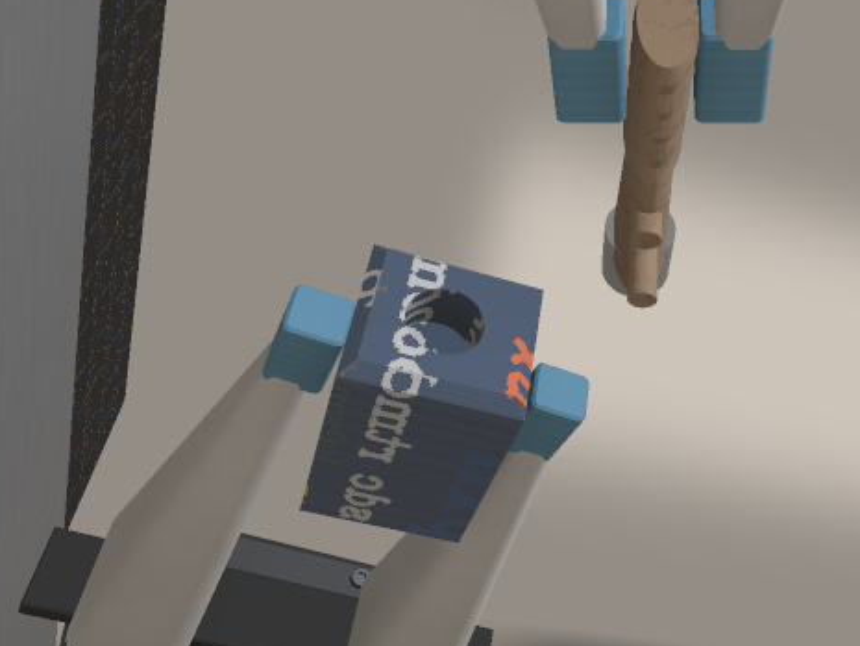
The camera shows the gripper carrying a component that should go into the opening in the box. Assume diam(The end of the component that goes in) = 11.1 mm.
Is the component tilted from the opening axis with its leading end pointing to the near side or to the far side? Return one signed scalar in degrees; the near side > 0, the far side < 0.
-11
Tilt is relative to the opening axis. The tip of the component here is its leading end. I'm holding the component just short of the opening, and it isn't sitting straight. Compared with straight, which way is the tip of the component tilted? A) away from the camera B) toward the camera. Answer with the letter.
A
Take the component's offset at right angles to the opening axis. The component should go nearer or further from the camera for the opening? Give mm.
Nearer, 23.6 mm.
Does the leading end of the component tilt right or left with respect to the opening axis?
right
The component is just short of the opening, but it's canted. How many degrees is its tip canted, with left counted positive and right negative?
-13°
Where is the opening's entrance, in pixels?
(445, 320)
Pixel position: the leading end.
(634, 269)
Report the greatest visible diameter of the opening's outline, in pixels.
81
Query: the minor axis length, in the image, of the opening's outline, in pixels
64
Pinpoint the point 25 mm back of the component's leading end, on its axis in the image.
(646, 177)
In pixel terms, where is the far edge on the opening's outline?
(460, 293)
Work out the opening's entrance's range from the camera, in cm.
16.4 cm
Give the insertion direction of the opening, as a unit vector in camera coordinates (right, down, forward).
[-0.36, 0.60, 0.72]
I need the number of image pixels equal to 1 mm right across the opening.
6.7
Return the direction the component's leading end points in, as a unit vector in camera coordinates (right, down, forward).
[-0.09, 0.54, 0.84]
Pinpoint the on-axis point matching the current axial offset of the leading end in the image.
(449, 308)
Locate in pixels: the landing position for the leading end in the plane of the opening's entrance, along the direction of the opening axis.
(628, 281)
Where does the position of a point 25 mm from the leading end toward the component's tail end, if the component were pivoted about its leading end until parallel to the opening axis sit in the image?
(692, 169)
